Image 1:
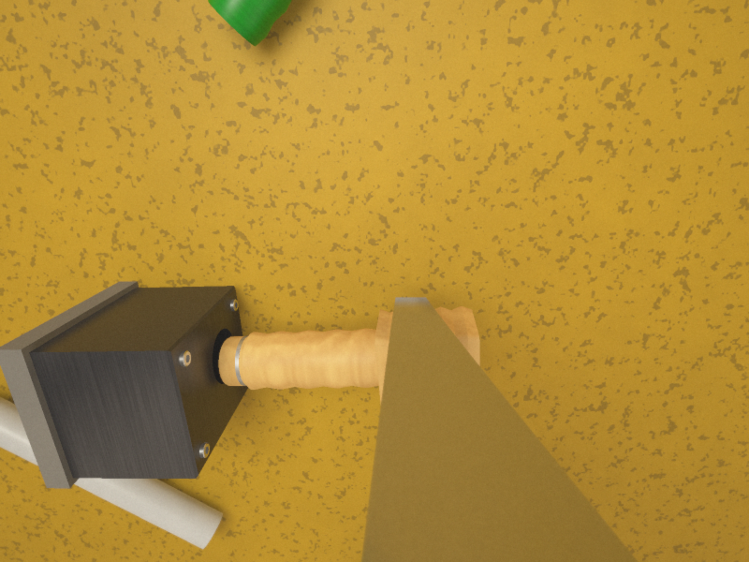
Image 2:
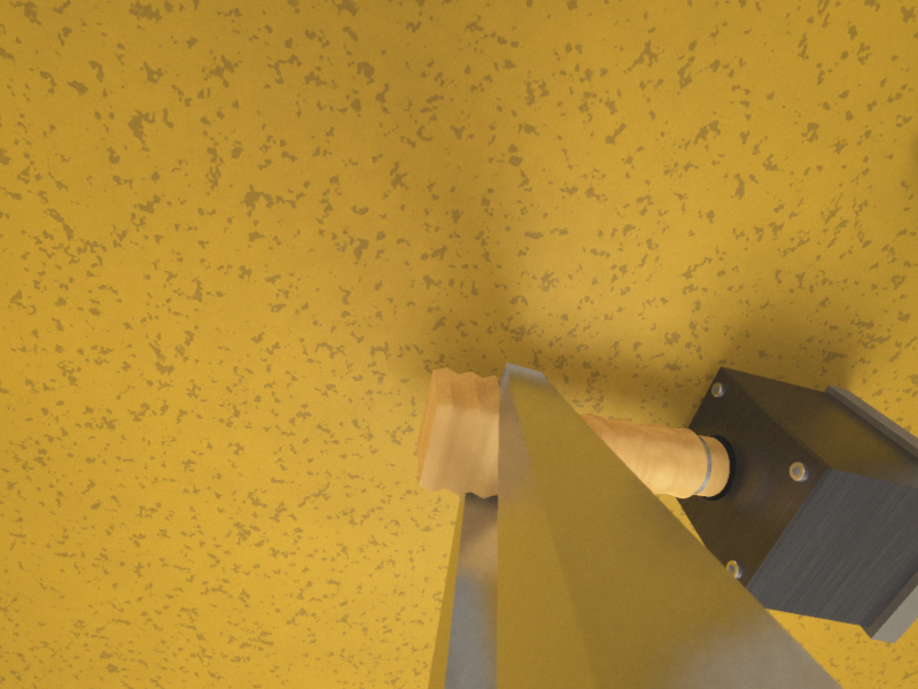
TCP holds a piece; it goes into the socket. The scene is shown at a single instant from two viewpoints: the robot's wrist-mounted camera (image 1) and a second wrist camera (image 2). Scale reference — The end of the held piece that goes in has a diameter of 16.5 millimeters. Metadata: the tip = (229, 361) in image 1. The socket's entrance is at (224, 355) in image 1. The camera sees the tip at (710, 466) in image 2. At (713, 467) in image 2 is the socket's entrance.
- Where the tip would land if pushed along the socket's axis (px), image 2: (717, 468)

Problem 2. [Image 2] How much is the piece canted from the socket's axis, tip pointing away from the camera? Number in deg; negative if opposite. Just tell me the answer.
1.2
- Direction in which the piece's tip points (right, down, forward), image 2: [0.97, 0.17, 0.17]

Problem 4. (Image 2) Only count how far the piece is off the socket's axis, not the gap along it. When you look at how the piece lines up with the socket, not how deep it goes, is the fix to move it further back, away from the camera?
Yes

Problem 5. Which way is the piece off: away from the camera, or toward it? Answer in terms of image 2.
toward

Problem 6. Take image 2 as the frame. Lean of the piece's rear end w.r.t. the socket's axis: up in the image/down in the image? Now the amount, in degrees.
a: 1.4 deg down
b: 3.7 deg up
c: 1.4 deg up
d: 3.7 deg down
d

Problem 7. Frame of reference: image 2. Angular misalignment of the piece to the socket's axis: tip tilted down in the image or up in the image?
Up
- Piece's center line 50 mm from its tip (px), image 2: (542, 442)
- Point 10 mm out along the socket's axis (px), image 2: (681, 460)
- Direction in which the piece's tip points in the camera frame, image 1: [-0.99, 0.05, 0.12]
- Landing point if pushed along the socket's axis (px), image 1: (222, 361)

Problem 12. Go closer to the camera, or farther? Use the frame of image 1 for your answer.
Farther.
